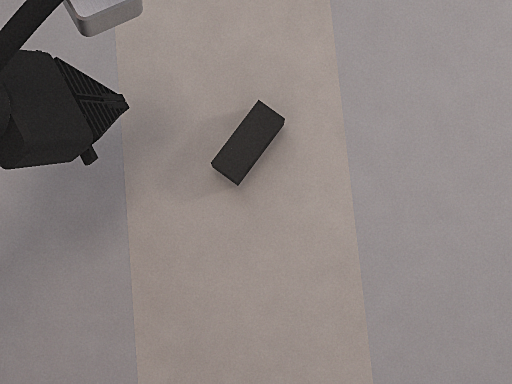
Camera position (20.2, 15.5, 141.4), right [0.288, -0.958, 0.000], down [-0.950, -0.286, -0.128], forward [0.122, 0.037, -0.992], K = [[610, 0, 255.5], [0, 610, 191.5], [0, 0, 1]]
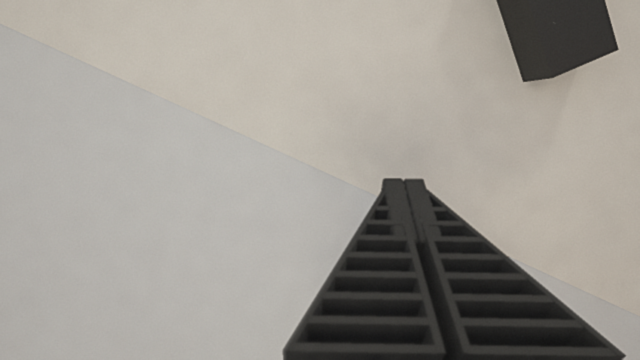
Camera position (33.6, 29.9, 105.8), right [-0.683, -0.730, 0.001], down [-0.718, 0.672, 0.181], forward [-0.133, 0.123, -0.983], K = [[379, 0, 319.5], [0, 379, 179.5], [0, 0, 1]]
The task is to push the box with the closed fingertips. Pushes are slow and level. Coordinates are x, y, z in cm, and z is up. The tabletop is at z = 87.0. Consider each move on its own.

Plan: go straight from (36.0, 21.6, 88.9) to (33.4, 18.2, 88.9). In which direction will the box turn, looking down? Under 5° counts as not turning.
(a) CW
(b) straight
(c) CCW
a

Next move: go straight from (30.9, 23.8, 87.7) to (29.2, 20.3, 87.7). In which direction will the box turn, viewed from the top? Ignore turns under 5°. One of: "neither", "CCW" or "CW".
CCW

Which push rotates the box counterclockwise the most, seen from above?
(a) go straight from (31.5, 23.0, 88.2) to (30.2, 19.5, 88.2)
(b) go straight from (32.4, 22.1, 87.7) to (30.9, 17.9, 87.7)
(a)

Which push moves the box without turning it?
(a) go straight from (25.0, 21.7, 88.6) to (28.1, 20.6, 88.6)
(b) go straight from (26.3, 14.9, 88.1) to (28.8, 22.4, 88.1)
(a)

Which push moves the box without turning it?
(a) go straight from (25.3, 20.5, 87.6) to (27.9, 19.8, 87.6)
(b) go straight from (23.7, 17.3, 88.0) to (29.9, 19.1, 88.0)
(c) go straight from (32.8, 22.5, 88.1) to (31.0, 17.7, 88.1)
(a)
